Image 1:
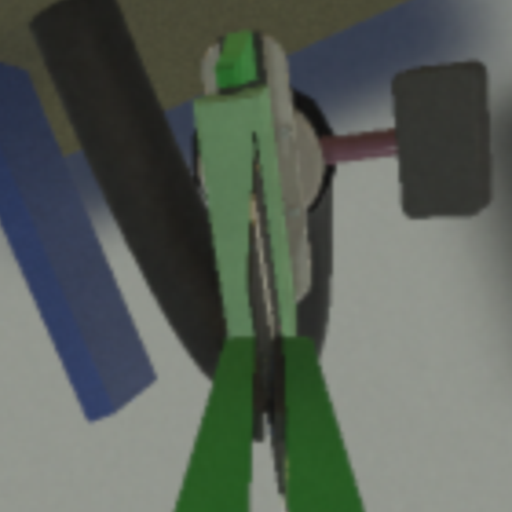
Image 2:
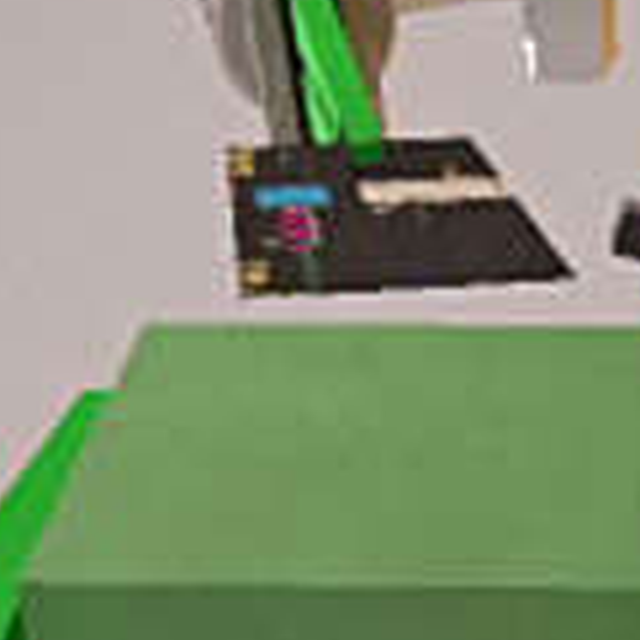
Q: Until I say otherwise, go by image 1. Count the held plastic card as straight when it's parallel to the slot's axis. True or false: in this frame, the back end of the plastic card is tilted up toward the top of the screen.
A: False

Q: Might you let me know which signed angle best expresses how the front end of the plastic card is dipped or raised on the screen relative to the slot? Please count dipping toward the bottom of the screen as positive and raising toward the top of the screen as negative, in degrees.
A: -9°

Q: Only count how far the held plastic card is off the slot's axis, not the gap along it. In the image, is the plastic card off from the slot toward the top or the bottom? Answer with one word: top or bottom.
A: bottom

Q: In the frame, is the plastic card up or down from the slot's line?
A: It's down from the line in the frame.

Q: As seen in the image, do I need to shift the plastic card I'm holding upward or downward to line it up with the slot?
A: upward

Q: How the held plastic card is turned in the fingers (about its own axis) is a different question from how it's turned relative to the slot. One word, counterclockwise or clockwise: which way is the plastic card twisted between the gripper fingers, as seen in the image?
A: counterclockwise

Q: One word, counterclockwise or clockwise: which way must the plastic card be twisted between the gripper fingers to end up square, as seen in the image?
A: clockwise

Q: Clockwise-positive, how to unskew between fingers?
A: +7°
